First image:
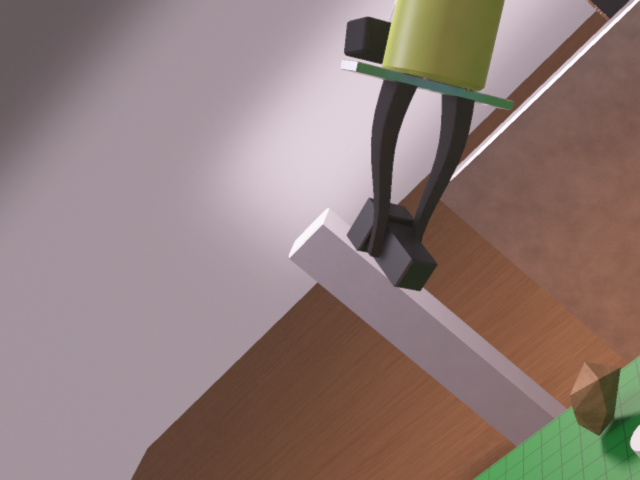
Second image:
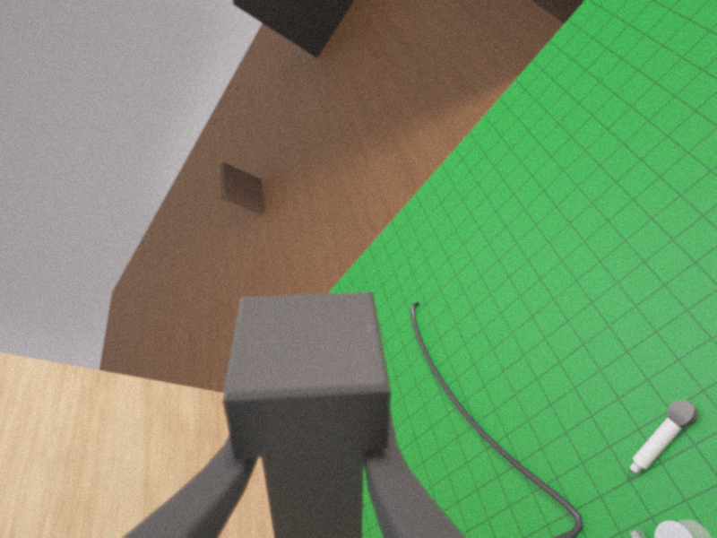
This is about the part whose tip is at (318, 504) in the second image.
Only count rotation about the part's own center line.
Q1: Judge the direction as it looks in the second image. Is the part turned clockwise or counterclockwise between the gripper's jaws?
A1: counterclockwise
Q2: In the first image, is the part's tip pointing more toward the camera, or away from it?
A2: toward
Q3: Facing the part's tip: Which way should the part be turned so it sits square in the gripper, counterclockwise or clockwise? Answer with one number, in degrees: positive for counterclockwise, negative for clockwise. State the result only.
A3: 4
